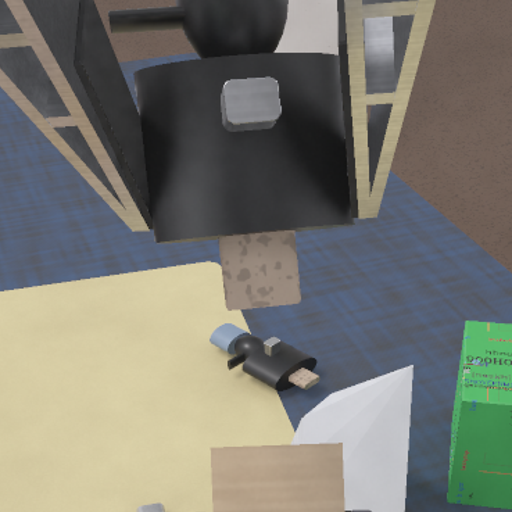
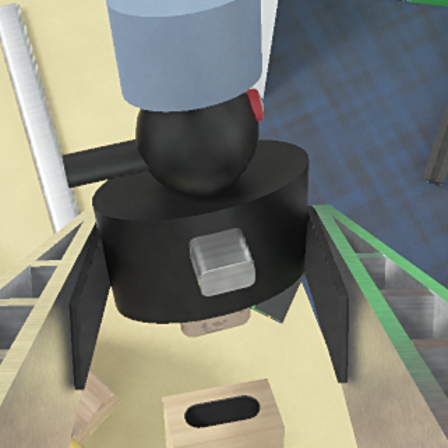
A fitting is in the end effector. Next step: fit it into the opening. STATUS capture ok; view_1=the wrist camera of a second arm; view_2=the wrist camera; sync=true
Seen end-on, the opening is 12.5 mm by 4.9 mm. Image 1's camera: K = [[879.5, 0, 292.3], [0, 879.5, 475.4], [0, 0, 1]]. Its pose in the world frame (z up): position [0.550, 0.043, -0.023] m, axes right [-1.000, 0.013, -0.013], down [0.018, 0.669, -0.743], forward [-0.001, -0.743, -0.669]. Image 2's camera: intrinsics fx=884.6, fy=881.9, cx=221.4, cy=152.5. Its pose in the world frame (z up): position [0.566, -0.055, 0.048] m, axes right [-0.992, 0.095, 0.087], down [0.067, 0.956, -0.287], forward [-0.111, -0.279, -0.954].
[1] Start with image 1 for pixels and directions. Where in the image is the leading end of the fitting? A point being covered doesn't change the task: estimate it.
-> [264, 306]

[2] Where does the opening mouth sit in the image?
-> [274, 446]

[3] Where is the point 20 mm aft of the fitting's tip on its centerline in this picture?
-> [248, 162]

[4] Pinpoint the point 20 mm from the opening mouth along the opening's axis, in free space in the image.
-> [268, 308]

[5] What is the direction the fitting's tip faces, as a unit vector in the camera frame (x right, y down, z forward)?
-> [0.10, 0.97, 0.22]

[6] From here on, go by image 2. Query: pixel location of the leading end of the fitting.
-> [216, 323]

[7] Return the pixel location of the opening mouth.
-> [222, 411]

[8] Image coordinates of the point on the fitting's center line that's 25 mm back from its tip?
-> [205, 216]

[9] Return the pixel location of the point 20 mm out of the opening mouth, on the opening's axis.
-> [220, 323]

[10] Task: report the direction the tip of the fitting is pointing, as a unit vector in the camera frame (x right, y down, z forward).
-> [0.05, 0.71, 0.70]

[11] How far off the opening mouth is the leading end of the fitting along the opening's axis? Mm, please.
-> 20.2 mm

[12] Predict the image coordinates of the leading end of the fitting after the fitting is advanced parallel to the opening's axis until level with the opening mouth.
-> [218, 412]

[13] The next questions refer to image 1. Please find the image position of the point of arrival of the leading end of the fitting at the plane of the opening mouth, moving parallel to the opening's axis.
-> [269, 446]

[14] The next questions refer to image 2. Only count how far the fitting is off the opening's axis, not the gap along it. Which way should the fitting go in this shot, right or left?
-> It should go right.

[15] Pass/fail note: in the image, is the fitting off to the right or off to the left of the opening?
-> Off to the left

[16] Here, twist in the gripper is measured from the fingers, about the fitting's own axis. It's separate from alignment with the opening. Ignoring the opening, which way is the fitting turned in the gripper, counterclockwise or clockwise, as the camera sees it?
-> It's turned counterclockwise in the gripper.

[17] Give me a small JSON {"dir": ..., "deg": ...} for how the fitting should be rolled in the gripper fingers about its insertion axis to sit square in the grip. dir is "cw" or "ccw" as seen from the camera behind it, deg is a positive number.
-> {"dir": "cw", "deg": 13}

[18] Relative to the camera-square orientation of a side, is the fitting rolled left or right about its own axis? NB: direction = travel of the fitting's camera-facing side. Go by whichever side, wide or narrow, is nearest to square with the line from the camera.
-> Right

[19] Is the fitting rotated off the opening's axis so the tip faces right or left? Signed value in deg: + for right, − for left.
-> 2

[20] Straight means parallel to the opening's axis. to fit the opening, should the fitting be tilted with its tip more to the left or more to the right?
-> left

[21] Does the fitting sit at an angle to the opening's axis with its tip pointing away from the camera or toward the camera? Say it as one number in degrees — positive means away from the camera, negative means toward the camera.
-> 12

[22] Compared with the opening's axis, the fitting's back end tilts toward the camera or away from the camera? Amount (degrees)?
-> 12° toward

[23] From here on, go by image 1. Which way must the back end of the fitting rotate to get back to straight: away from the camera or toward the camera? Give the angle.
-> Away from the camera, 12°

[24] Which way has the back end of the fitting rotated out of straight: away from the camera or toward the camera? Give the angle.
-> Toward the camera, 12°
